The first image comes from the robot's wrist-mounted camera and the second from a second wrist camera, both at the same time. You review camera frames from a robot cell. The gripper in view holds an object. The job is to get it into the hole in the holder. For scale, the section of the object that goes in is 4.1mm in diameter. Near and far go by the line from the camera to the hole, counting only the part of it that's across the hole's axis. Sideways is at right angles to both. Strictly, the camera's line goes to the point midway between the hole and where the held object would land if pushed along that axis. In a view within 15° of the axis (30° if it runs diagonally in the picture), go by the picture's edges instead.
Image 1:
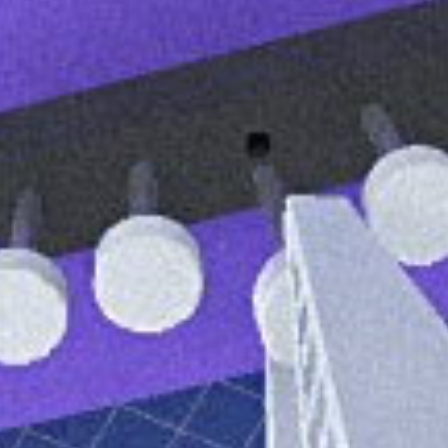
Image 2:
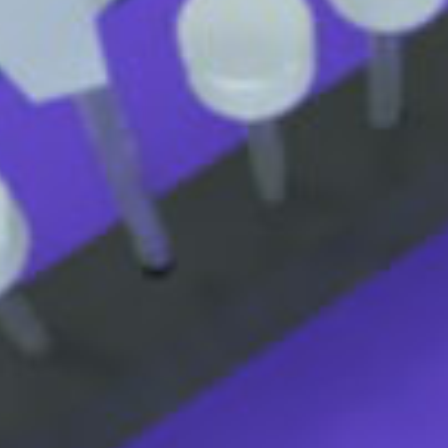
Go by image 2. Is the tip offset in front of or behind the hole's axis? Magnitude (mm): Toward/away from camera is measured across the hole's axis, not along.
in front, 2.5 mm
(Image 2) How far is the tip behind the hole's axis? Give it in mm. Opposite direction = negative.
-2.5
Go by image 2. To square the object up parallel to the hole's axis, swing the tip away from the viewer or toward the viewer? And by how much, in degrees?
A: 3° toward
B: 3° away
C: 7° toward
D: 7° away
D
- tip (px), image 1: (266,177)
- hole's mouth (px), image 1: (258,145)
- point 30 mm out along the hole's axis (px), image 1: (279,222)
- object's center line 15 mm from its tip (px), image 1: (277,205)
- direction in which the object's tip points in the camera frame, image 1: [0.03, -0.21, 0.98]
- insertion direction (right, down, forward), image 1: [0.04, -0.32, 0.95]
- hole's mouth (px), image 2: (156,262)
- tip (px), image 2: (157,255)
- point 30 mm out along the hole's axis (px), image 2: (113,160)
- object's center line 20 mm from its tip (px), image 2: (123,170)
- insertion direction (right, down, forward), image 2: [-0.01, 0.27, 0.96]
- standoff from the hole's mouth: 7.4 mm
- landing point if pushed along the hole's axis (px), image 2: (166,277)
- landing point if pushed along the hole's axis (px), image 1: (261,159)
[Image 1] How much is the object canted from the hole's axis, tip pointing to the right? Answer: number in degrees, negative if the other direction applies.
-2
